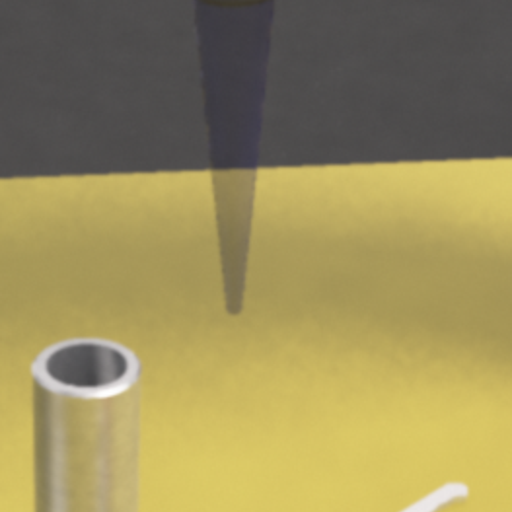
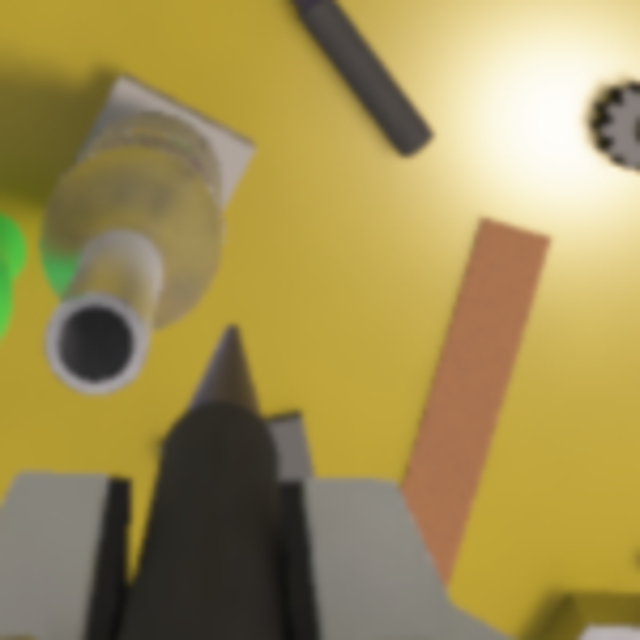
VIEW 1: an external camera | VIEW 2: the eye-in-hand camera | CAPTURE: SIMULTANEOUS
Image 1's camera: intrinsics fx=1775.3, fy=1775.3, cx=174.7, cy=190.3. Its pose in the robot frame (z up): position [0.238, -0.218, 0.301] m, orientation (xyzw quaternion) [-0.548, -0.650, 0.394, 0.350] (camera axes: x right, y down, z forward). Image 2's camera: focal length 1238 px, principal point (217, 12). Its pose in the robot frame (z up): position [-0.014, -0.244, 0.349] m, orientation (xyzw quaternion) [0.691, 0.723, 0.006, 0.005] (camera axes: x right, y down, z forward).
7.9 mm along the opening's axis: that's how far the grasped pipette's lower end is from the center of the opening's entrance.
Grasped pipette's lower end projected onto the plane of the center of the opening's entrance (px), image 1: (231, 360)
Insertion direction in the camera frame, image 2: [0.00, -0.02, 1.00]
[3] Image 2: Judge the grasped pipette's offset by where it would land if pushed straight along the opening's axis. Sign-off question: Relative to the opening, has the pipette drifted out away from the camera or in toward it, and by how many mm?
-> In toward the camera, 7.0 mm
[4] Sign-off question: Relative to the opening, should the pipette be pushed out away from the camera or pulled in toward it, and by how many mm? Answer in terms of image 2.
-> Out away from the camera, 7.0 mm
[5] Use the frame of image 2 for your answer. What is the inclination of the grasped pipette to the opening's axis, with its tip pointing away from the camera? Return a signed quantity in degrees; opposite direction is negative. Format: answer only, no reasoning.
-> -1
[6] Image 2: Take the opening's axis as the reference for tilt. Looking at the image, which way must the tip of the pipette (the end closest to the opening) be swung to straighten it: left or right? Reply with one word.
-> left
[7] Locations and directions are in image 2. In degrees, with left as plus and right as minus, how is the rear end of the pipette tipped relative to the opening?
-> +2°
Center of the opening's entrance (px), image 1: (86, 365)
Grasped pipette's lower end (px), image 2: (232, 331)
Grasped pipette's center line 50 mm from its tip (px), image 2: (218, 475)
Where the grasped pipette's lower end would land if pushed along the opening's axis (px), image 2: (231, 315)
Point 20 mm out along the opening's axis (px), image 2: (80, 389)
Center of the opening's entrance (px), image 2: (95, 344)
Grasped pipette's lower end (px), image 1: (234, 311)
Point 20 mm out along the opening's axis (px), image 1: (86, 234)
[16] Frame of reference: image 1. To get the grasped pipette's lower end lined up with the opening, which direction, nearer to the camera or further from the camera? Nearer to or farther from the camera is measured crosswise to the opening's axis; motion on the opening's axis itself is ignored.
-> Nearer
